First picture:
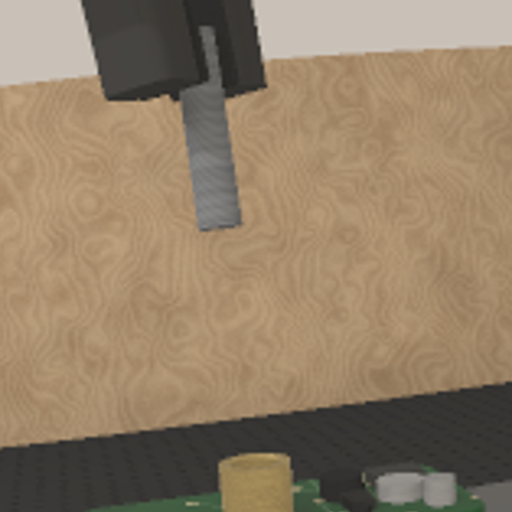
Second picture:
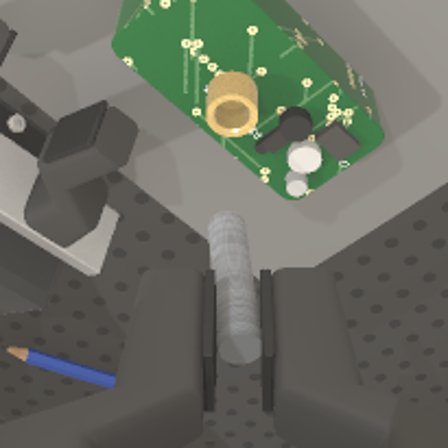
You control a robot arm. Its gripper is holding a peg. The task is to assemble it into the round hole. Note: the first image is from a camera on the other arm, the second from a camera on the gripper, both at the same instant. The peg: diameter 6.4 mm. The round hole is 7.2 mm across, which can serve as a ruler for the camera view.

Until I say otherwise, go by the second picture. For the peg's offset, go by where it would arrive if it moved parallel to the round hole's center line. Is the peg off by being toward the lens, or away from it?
Toward the lens, 1 mm.
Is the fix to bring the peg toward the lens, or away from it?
Away from the lens, 1 mm.
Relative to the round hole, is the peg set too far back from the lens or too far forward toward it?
Too far forward toward the lens, 1 mm.
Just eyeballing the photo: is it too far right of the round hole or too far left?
It's too far left.
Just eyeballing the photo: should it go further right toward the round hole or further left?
It should go further right.
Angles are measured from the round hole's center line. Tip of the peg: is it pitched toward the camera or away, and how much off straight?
Away, 4.7°
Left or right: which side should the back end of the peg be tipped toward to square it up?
Left
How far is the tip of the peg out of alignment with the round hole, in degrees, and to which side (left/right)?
4.3 degrees, left
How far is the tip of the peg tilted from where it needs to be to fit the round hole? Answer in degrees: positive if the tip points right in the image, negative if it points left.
-4.3°
